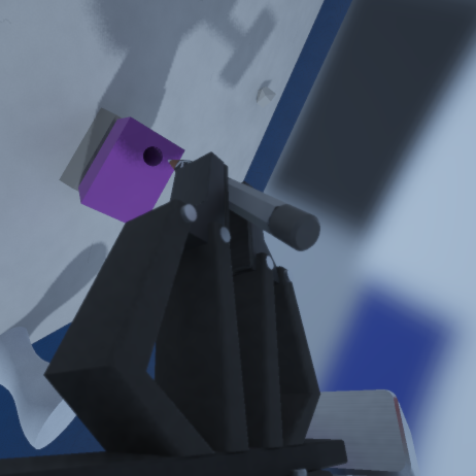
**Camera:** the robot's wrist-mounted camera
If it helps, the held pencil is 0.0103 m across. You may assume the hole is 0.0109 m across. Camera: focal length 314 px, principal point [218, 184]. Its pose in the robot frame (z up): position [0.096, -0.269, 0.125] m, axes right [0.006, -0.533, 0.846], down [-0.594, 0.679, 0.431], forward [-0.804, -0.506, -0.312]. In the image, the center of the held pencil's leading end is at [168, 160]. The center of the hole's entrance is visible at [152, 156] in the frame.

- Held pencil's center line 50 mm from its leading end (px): [207, 181]
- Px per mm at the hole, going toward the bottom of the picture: 1.8
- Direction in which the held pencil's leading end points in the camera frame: [-0.46, -0.24, 0.85]
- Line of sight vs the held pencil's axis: 21°
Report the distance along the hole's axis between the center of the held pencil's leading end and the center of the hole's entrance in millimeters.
Hard to tell from nearly end-on: probably 0 to 14 mm. A look from the side would settle it.
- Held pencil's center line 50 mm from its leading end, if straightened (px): [203, 171]
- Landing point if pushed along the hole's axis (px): [167, 160]
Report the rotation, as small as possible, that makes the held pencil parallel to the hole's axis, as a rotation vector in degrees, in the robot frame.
[0, 5, -2]
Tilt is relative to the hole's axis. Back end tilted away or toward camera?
away
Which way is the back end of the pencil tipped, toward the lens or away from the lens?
Away from the lens
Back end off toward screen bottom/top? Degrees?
Toward screen bottom, 4°
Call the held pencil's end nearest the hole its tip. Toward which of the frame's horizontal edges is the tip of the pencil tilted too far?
Toward the top edge
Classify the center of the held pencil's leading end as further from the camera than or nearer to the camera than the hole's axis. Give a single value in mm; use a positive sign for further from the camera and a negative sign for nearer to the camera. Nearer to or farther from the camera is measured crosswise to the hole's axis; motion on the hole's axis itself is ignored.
8.6
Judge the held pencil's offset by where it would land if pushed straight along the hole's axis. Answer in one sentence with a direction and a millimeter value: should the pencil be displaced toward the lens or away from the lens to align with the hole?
It should be displaced 8.6 mm toward the lens.
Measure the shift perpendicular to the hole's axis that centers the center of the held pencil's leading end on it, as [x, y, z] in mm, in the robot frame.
[4.2, 4.6, -5.9]
